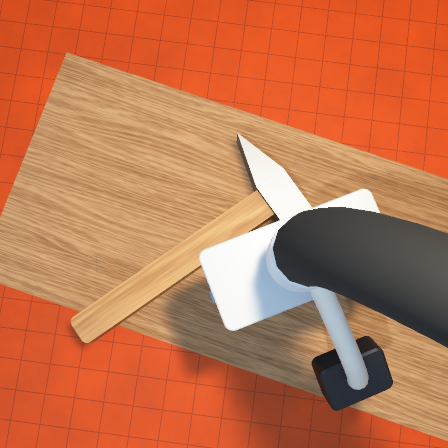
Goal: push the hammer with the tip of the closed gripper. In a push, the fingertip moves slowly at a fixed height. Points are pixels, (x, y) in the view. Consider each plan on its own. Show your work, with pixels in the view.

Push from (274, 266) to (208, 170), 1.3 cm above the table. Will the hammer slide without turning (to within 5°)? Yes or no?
Center of mass: (269, 205)
Looking along the push, its line passes 2.7 cm left of the center of mass.
Pushing on the left turns it clockwise.
Answer: No

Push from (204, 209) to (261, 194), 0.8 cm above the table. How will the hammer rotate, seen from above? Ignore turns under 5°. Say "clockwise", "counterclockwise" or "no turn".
Center of mass: (269, 205)
Looking along the push, its line passes 1.2 cm left of the center of mass.
The fingertip meets that side 70° from head-on, so it slides along it, and the force ends up near the center of mass.
Answer: no turn
